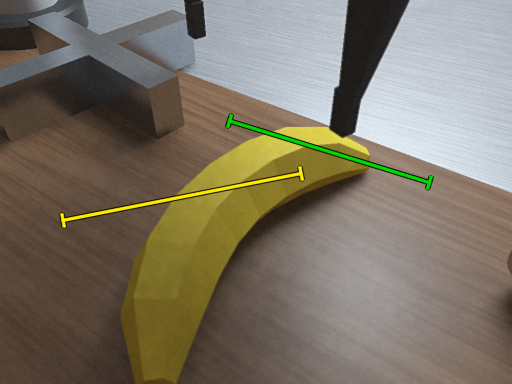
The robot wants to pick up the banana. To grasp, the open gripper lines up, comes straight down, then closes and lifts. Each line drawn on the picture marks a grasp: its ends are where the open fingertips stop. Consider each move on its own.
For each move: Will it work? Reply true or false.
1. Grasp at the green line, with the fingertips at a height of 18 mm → false
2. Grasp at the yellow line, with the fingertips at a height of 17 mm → false
